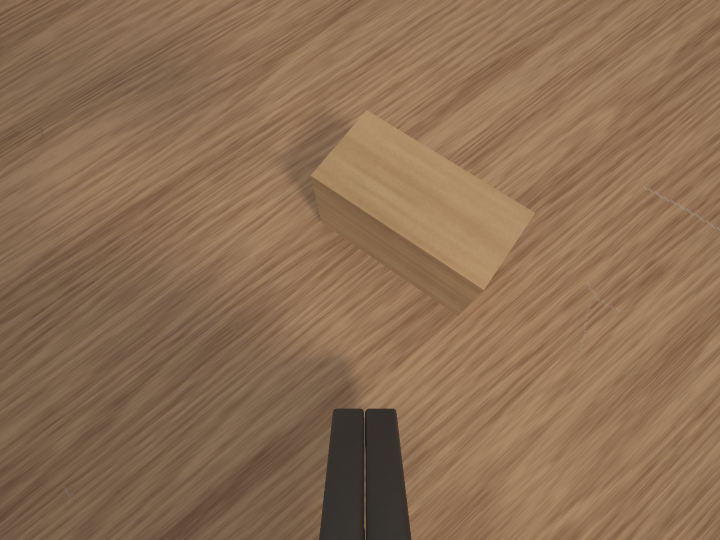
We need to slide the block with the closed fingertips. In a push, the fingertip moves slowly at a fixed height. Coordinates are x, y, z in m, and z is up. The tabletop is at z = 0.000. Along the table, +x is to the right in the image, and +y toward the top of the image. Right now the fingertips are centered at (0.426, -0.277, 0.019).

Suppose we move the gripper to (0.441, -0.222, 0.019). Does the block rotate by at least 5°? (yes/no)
yes

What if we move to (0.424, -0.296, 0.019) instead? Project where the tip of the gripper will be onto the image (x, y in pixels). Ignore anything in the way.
(355, 537)

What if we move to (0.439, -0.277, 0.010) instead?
(416, 443)

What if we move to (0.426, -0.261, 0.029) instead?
(364, 377)

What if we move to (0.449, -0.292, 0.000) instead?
(450, 503)
